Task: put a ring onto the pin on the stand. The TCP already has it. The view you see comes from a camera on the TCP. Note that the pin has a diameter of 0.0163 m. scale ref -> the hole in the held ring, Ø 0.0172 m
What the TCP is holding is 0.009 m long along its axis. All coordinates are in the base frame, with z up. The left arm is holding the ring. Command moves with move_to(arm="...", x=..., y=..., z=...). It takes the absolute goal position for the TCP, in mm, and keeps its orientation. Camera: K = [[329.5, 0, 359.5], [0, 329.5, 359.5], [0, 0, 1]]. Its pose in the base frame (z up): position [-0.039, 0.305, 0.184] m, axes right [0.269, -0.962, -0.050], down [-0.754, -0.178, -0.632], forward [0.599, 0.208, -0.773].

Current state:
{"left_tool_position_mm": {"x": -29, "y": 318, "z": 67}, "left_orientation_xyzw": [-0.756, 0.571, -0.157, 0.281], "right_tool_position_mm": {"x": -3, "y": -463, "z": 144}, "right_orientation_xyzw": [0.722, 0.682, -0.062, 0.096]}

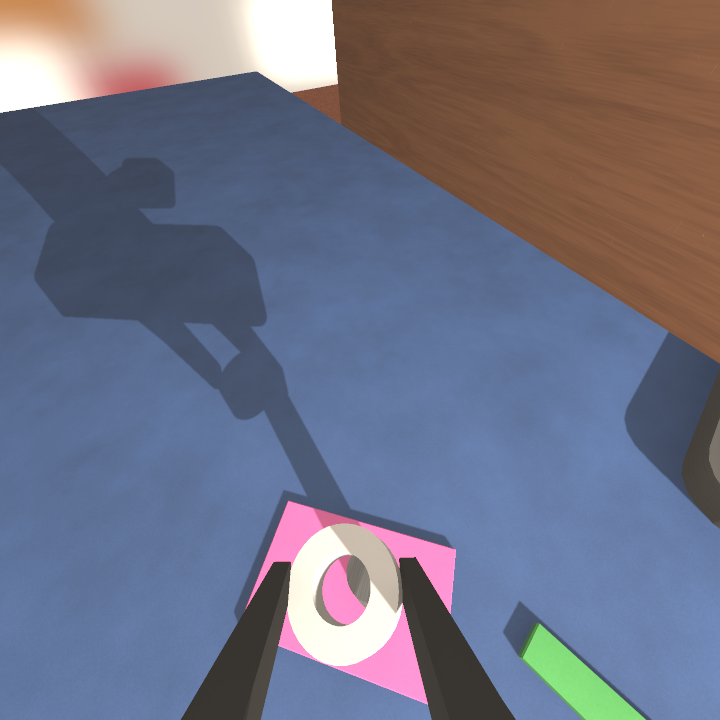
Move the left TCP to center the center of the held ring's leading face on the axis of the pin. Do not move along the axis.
move_to(arm="left", x=-23, y=313, z=67)
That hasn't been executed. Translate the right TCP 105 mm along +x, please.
move_to(arm="right", x=102, y=-463, z=144)
